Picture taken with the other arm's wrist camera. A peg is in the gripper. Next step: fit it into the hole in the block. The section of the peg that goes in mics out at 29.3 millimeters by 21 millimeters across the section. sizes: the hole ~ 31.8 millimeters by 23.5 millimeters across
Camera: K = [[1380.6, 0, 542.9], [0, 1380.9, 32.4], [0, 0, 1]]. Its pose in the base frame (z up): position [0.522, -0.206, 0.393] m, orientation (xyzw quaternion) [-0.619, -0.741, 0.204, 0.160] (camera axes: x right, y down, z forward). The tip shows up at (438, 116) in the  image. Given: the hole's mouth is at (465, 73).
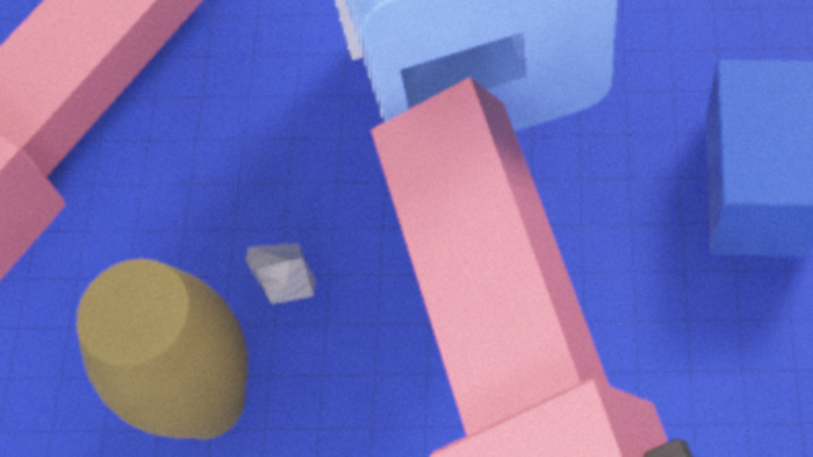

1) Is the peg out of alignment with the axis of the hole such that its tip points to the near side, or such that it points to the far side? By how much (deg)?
0 degrees
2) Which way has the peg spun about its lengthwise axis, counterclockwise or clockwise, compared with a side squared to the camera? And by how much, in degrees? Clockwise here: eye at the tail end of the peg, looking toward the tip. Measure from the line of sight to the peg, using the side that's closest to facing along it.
Counterclockwise, 19 degrees
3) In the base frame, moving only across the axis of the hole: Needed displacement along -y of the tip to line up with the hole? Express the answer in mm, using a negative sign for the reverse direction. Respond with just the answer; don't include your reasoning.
-7.8
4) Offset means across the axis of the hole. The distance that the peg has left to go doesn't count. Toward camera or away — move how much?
12.1 mm toward the camera.
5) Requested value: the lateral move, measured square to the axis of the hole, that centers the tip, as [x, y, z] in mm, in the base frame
[-4.4, 7.8, 12.9]
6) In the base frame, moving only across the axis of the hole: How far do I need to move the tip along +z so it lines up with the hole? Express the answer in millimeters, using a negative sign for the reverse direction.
12.9
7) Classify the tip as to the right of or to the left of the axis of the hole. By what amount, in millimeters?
Left, 10.0 mm
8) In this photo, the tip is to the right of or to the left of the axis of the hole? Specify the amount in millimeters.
Left, 10.0 mm
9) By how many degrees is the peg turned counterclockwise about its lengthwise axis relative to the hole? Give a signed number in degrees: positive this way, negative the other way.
23
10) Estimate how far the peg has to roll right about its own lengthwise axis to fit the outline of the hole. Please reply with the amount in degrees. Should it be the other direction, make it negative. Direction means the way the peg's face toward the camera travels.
23
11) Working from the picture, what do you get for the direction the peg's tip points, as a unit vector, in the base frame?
[-0.87, -0.49, 0.00]
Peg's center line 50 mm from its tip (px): (499, 291)
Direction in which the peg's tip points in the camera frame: [-0.33, -0.82, 0.48]
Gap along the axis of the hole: 2.8 mm
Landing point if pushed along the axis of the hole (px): (435, 107)
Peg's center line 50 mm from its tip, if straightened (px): (499, 291)
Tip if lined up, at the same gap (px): (468, 82)
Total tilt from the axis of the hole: 0 degrees
